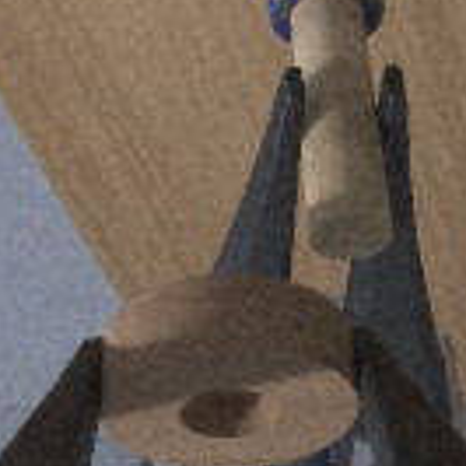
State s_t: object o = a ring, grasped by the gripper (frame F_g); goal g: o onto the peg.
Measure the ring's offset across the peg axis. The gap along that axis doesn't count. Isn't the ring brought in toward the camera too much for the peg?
No

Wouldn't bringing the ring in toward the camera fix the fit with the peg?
Yes
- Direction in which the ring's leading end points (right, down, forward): [-0.04, -0.73, 0.69]
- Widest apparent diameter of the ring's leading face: 246 px
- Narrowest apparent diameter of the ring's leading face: 126 px

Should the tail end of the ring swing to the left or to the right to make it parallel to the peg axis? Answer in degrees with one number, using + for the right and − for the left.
-1

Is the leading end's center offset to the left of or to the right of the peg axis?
Left

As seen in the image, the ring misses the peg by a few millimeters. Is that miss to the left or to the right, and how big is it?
To the left, 13.4 mm
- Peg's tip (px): [350, 238]

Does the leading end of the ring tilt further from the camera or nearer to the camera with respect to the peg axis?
Further

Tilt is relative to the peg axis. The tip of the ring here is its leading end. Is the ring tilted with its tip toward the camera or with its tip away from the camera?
It's tilted 2° with its tip away from the camera.
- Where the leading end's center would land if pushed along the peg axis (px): [225, 272]
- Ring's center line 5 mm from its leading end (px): [229, 384]
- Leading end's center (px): [227, 340]
